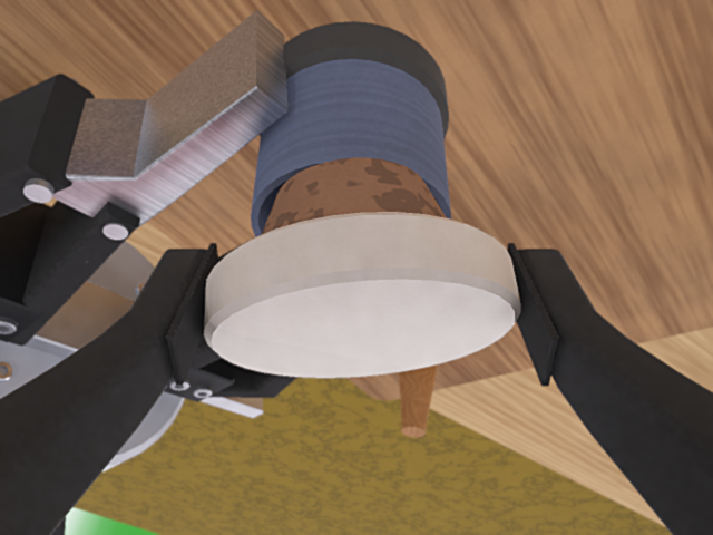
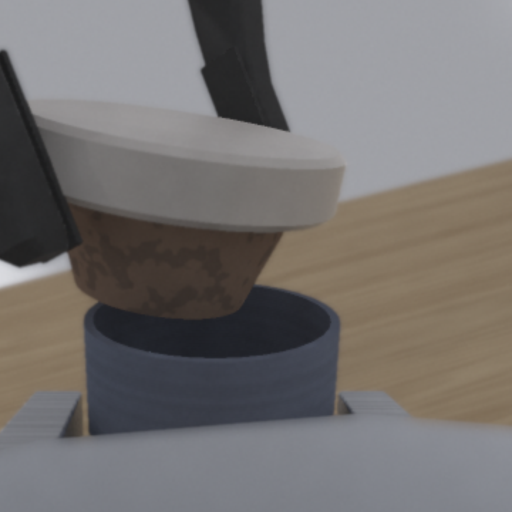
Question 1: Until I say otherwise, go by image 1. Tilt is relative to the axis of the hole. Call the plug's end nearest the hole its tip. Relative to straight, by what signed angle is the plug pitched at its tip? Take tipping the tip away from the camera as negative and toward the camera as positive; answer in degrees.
+7°

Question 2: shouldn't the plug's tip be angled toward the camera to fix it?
no

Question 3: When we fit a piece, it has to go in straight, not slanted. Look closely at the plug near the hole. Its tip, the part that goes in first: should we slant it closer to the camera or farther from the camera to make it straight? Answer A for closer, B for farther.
B

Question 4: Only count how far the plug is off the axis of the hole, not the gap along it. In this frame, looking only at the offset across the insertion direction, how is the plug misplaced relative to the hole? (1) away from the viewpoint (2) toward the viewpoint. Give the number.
2

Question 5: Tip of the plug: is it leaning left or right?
Left.
